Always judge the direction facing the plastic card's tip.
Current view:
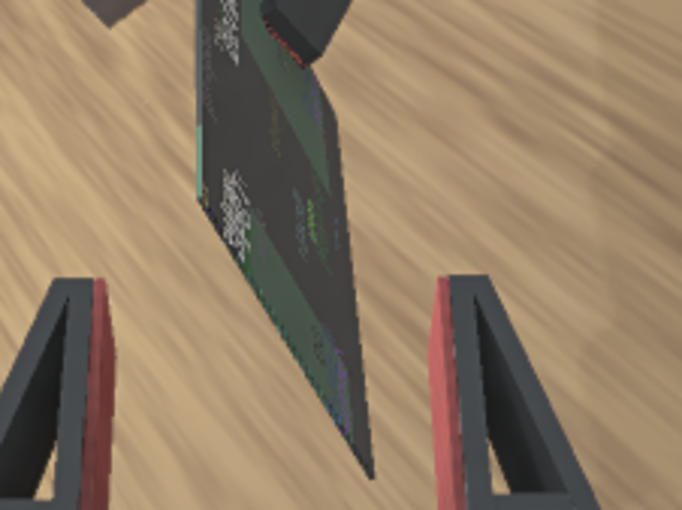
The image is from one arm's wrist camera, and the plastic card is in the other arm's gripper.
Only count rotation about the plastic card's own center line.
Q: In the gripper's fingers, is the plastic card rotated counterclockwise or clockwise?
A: clockwise
